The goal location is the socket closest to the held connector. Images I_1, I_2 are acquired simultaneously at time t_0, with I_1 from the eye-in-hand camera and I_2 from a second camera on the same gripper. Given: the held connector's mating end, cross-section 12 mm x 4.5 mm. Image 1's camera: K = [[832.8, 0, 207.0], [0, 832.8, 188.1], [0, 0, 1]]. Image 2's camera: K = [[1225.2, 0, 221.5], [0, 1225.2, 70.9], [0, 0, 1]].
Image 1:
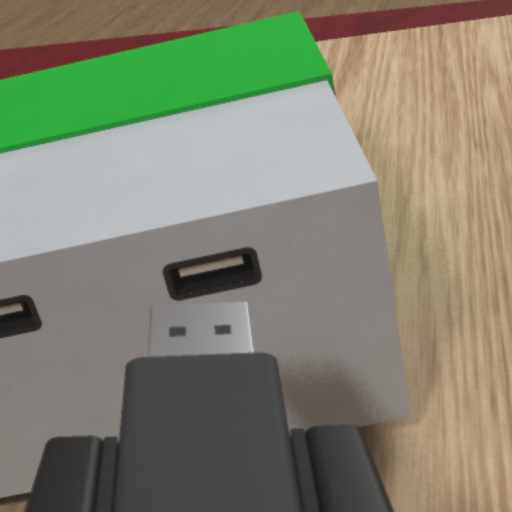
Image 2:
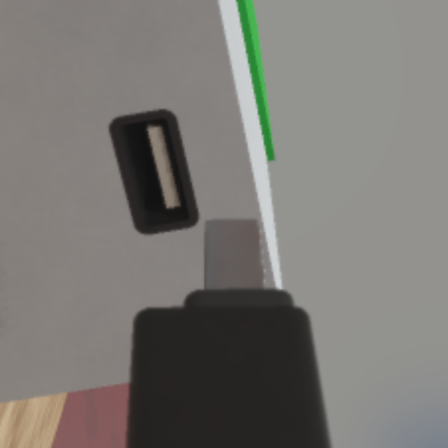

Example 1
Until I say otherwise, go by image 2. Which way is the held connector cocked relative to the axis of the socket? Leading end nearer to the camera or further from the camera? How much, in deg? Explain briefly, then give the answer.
If it were straight, the held connector would be seen about 37° from end-on
It's seen about 37° from end-on
Its back end leans 37 - 37 = 0°
So: 0 degrees
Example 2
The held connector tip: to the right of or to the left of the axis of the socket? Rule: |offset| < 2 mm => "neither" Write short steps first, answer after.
Leading end at (230, 276), socket at (155, 173)
Gap along the axis ≈ 20.0 mm
Pushed straight in, it lands at (223, 152)
Its miss has a component of 68.4 px to the right
Scale that way ≈ 10.05 px/mm
Offset = 68.4 / 10.05 = 6.8 mm
So: right
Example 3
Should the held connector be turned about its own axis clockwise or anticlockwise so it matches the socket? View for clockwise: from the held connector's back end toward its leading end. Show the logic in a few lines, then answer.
Across its leading end, its midline runs from (204, 277) to (257, 276)
Matched to the socket, that would run from (204, 281) to (256, 272)
So it's rolled about 11° clockwise
So: anticlockwise
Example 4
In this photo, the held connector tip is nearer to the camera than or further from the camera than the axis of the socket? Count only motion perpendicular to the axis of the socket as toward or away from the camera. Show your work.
Image 2: leading end at (230, 276), socket at (155, 173)
Image 1: leading end at (199, 317), socket at (212, 274)
Let g be the gap along the axis, d the offset away from image 2's camera, and s the offset to the right in image 2
s ≈ 6.8 mm
In image 2 it looks 8.5 mm out along the axis: 0.54 g + 0.84 d - 0.04 s = 8.5
In image 1 it looks -2.0 mm across the axis (right is positive): 1.0 d + 0.04 s = -2.0
Solving: g = 19.8 mm, d = -2.3 mm
So: nearer
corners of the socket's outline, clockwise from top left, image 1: (168, 269), (249, 252), (256, 278), (176, 295)
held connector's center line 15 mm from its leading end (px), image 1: (202, 400)
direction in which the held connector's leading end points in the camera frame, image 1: [-0.03, -0.46, 0.89]
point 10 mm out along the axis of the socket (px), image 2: (153, 231)
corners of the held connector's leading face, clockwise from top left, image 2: (204, 217), (259, 217), (255, 332), (203, 333)
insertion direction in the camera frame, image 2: [-0.03, -0.47, 0.88]
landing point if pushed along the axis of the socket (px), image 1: (195, 235)
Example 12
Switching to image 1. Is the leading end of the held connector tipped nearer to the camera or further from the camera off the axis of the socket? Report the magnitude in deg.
0 degrees
